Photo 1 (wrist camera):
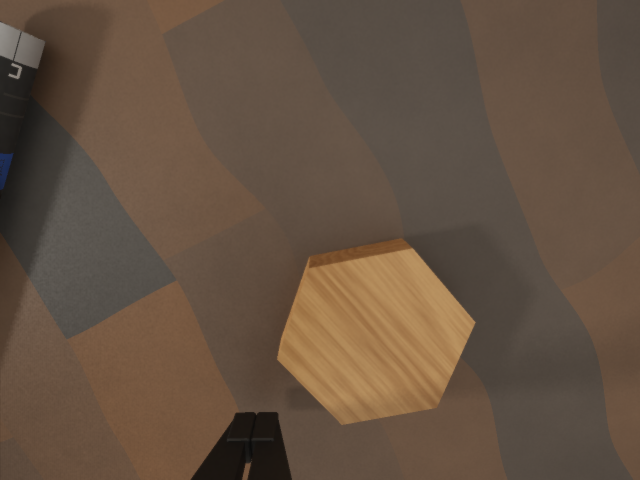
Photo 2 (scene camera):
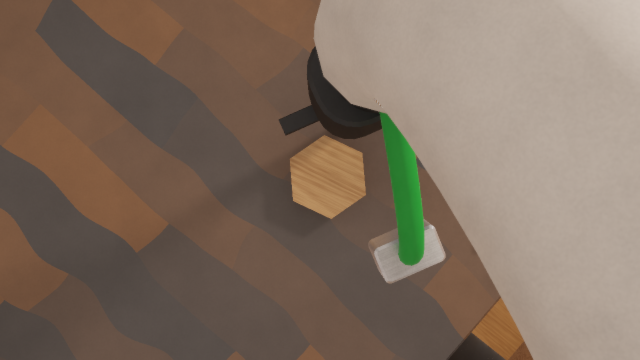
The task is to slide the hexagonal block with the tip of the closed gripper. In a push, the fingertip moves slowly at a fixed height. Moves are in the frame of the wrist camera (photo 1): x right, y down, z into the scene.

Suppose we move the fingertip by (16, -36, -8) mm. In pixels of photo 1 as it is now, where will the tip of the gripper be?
(299, 328)

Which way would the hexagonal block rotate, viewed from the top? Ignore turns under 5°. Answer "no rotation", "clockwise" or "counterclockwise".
clockwise

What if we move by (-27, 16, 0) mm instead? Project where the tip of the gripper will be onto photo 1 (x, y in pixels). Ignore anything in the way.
(181, 466)

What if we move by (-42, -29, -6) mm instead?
(132, 348)
